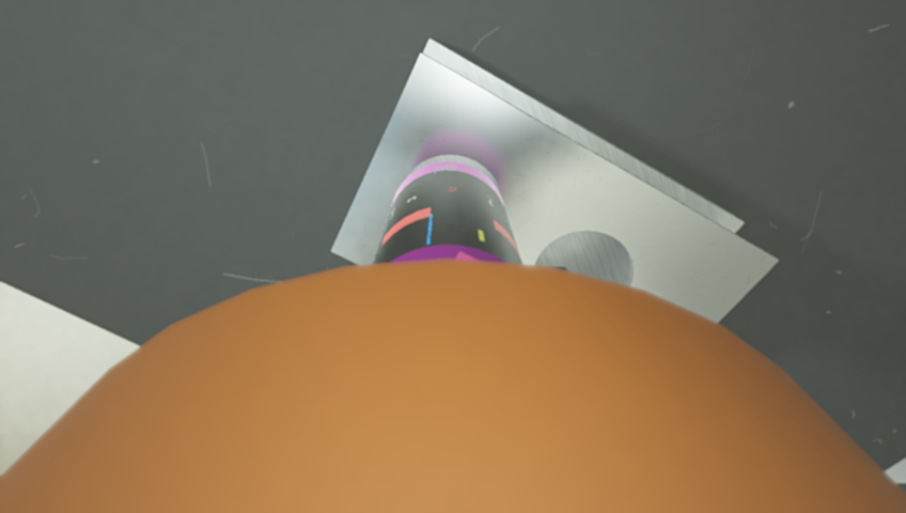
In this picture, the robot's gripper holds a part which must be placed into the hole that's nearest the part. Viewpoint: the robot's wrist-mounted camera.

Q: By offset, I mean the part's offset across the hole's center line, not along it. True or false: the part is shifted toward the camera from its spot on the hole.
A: True

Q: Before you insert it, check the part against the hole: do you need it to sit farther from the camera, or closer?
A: Farther

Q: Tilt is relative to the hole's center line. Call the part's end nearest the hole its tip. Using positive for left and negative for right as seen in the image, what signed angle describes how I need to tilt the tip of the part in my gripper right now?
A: -5°

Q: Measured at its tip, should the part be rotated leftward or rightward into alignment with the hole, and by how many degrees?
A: Rightward, 5°

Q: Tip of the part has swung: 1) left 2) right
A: 1
